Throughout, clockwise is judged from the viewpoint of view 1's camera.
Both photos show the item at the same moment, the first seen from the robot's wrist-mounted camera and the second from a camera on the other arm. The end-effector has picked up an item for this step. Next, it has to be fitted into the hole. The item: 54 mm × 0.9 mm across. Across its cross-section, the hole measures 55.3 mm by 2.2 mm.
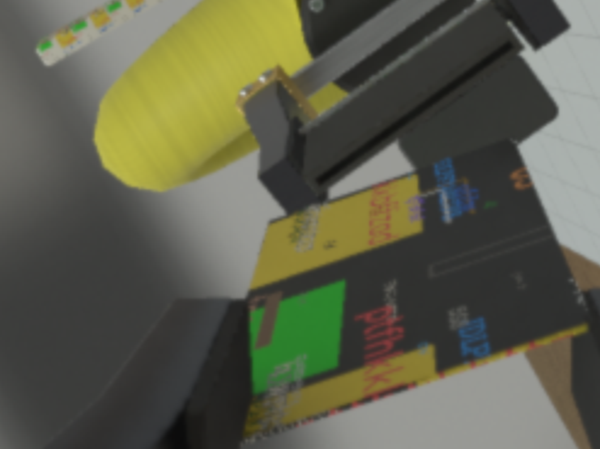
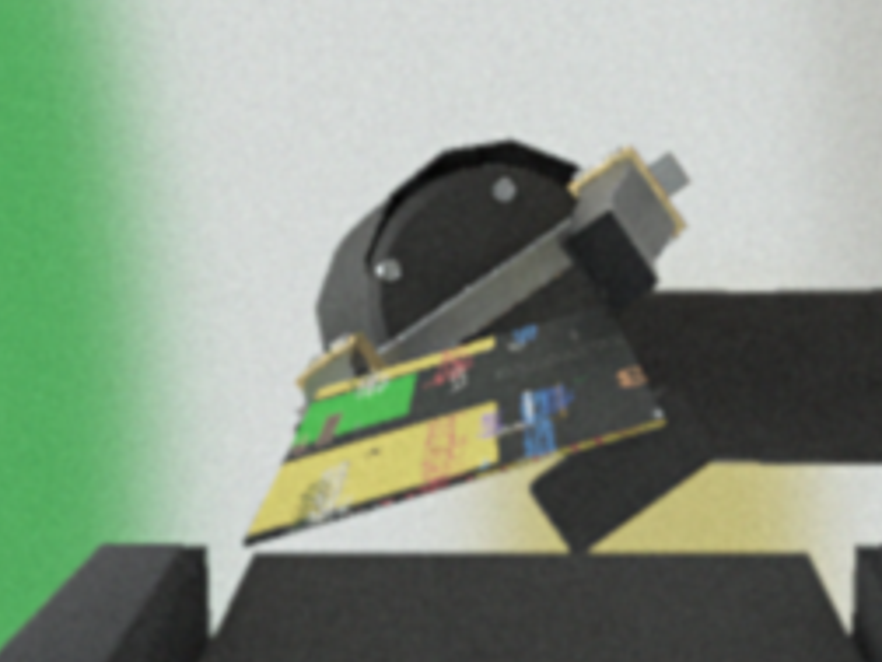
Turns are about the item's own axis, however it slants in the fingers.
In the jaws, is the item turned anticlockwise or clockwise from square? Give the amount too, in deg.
anticlockwise, 18.2°
